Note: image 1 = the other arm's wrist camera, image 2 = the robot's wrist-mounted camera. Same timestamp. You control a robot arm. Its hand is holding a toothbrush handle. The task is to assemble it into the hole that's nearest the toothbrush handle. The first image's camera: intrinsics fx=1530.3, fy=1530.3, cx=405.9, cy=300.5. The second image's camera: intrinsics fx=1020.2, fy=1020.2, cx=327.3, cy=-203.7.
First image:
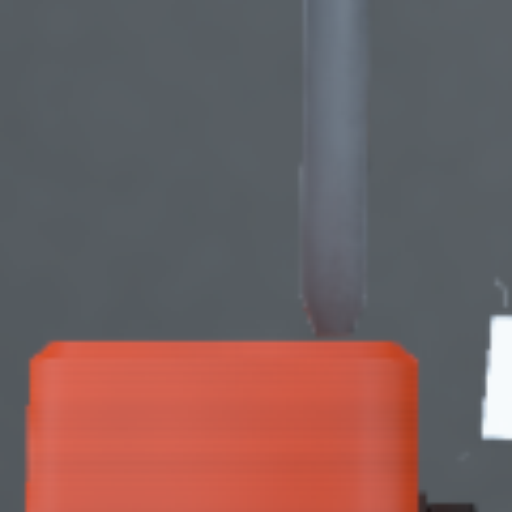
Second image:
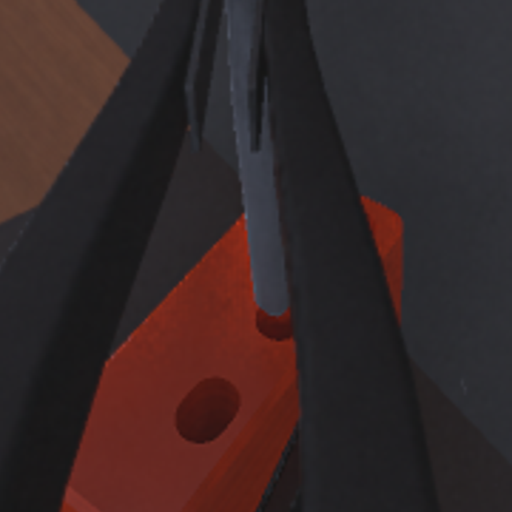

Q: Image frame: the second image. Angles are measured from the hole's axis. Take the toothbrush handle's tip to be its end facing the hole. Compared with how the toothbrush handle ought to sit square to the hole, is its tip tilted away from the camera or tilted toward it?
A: Away from the camera

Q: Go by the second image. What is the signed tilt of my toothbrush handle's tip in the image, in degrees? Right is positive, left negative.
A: 2°

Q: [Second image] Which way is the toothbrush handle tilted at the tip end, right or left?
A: Right

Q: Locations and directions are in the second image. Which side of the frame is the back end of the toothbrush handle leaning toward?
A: Left

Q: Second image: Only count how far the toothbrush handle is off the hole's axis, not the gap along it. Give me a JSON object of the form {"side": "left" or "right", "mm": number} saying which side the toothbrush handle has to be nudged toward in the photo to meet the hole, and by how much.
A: {"side": "right", "mm": 1}

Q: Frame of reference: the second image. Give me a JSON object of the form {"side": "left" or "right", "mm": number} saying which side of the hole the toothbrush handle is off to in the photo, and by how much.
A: {"side": "left", "mm": 1}

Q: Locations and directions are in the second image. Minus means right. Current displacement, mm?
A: 1 mm

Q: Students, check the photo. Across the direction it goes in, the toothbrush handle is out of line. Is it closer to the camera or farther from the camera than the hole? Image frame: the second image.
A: Closer
